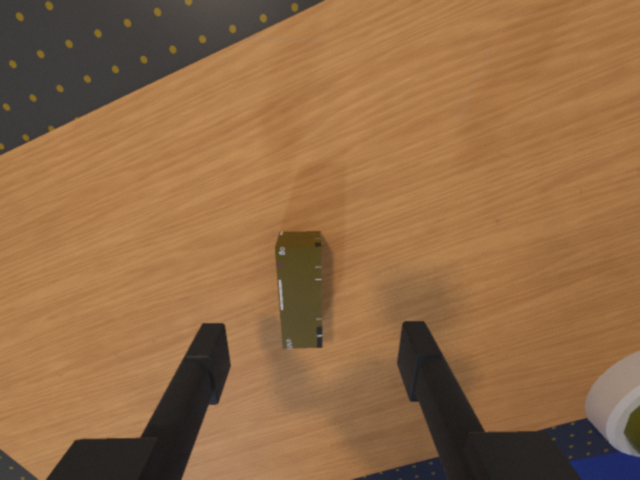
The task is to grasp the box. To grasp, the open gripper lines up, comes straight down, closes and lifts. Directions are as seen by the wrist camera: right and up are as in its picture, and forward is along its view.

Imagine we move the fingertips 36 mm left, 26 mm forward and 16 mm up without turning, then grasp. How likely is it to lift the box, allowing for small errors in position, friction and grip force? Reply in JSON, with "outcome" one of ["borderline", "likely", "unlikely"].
{"outcome": "borderline"}

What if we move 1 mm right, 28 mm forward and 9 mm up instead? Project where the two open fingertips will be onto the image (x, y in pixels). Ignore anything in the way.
(245, 309) and (386, 308)
